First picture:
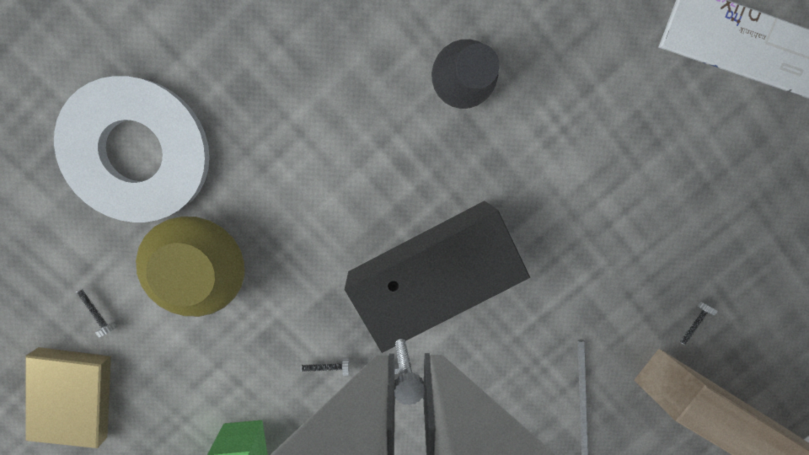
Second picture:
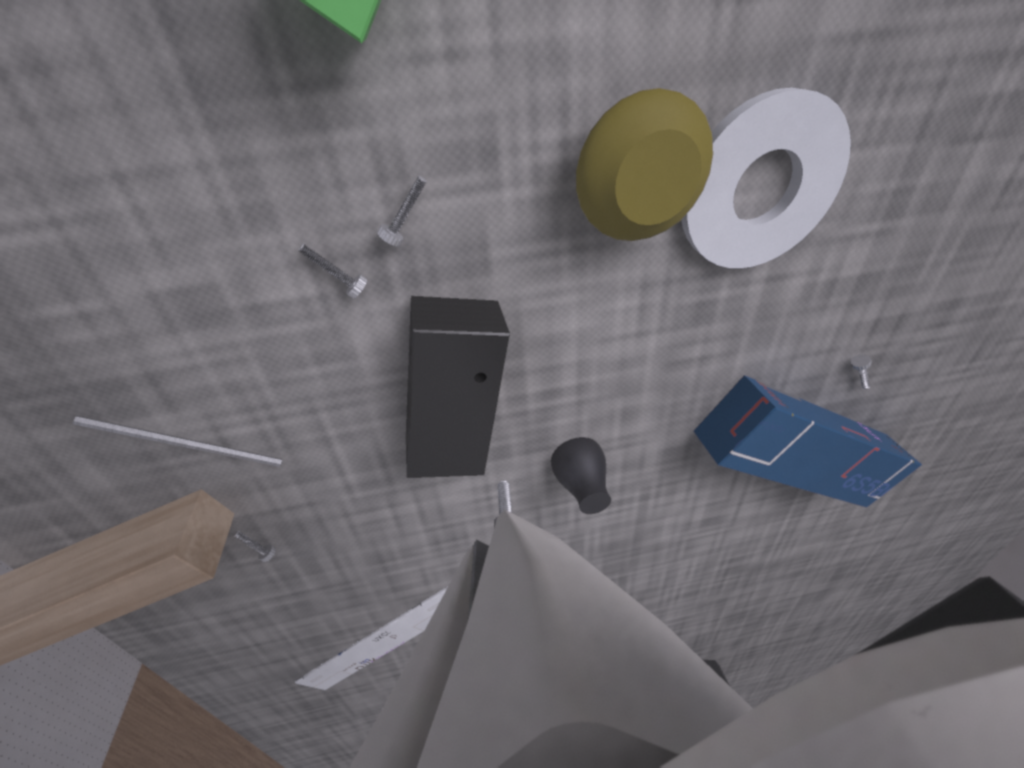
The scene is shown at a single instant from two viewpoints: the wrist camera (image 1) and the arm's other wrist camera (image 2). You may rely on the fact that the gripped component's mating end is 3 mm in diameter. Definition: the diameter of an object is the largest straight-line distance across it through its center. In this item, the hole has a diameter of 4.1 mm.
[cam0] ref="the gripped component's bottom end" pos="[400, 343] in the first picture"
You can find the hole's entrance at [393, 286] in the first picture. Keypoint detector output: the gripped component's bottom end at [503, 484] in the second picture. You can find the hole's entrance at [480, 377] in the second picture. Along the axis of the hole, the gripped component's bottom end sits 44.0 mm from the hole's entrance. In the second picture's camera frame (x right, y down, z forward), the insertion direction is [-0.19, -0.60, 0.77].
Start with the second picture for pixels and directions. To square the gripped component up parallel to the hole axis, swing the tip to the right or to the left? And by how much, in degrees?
Left, 7°

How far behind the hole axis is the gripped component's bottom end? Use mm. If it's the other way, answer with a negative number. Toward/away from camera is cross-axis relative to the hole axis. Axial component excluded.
0.2

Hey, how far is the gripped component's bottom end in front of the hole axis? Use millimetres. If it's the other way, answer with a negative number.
-0.2
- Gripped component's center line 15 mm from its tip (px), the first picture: [407, 379]
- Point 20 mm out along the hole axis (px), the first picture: [395, 307]
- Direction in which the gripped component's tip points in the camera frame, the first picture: [-0.12, -0.32, 0.94]
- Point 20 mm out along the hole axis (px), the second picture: [490, 419]
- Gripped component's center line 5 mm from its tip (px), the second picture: [504, 500]
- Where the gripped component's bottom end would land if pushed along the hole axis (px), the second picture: [478, 378]
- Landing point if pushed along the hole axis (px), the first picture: [395, 286]

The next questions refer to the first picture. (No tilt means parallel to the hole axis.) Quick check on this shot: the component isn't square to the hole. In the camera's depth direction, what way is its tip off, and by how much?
Toward the camera, 7°

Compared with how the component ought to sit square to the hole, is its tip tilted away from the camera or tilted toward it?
Toward it
